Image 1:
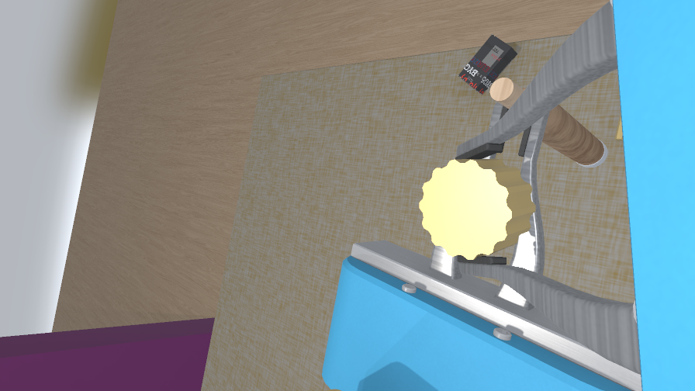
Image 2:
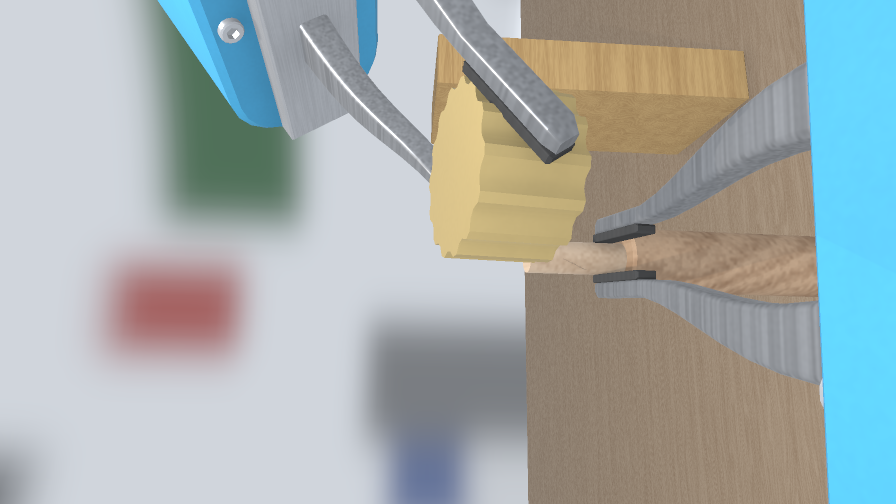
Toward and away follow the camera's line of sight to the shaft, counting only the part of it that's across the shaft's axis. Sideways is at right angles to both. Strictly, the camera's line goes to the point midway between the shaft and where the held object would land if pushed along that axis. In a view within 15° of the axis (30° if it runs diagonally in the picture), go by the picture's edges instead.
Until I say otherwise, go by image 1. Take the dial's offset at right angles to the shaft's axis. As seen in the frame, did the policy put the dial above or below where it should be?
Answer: Below
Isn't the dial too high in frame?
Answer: No
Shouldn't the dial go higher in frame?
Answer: Yes
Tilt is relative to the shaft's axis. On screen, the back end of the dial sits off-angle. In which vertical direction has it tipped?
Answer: Down
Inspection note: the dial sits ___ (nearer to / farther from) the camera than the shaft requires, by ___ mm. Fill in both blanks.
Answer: Nearer to, 16.3 mm
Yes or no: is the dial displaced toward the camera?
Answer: Yes
